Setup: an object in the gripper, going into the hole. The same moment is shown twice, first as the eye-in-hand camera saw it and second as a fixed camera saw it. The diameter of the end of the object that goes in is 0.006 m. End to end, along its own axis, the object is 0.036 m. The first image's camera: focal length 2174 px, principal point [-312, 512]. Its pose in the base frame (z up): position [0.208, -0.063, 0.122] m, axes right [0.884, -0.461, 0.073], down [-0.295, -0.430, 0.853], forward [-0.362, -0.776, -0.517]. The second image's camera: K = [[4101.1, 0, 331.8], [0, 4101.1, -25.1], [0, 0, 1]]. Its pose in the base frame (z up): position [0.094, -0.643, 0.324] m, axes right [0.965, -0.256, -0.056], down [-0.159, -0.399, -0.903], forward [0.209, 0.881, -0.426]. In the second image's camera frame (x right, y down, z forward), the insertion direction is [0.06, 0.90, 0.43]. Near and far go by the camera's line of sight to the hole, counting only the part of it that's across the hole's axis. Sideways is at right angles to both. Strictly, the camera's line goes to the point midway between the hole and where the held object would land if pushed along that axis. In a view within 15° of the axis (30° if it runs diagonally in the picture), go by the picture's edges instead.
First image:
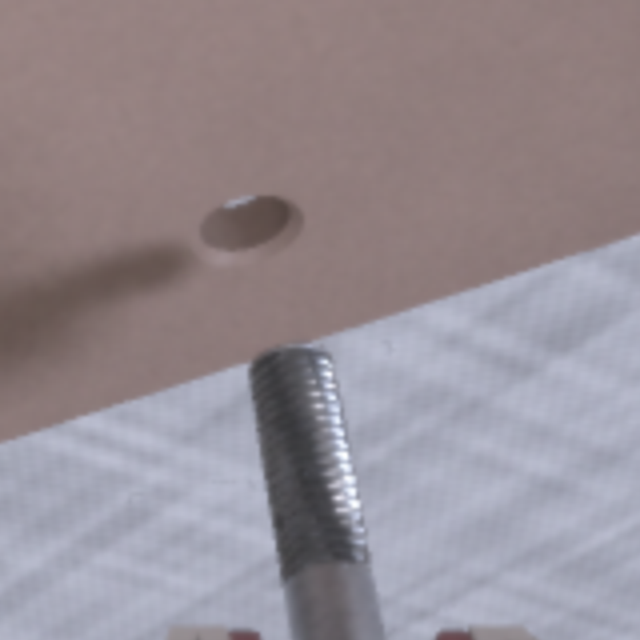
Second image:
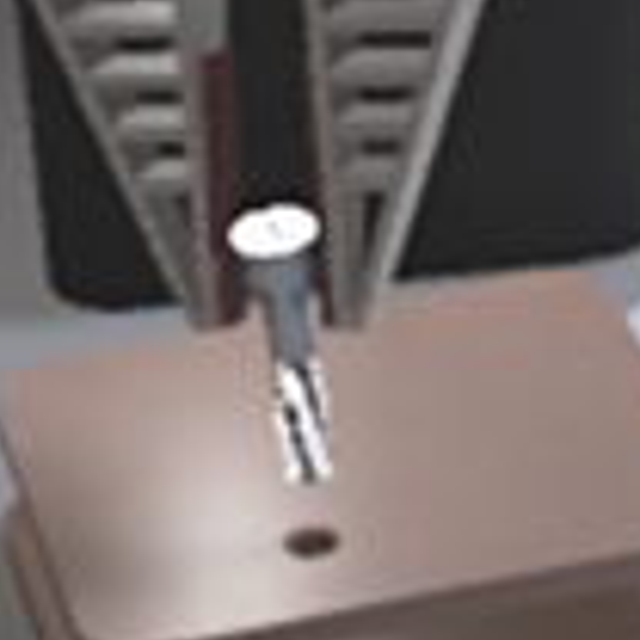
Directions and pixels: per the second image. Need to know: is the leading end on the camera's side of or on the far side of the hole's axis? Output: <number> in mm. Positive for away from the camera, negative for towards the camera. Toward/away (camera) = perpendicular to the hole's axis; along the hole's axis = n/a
-0.8
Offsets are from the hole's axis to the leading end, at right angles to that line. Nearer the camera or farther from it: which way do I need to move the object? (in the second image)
Farther from it.
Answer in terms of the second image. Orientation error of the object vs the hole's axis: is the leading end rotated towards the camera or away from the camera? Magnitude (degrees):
Towards, 1°
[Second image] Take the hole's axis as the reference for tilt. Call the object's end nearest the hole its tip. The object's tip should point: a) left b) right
a
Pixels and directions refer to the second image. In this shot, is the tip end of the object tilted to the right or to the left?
It's tilted to the right.
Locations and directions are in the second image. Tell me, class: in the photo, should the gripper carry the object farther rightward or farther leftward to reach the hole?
It should carry it farther leftward.
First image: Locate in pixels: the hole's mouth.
[246, 231]
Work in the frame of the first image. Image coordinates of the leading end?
[290, 364]
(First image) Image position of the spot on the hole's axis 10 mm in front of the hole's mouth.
[276, 344]
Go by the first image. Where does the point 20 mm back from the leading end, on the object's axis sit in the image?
[333, 616]
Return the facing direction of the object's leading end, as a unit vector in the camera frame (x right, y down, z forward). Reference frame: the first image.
[0.00, -0.86, 0.52]
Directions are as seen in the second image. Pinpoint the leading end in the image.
[310, 470]
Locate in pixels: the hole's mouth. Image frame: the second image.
[310, 541]
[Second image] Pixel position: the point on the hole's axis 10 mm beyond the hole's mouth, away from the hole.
[306, 477]
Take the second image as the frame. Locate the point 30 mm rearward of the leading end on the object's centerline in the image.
[280, 270]
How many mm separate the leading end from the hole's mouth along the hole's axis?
11.4 mm
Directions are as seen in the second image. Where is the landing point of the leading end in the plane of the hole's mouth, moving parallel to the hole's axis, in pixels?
[315, 544]
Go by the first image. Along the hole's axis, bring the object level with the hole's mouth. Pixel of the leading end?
[256, 236]
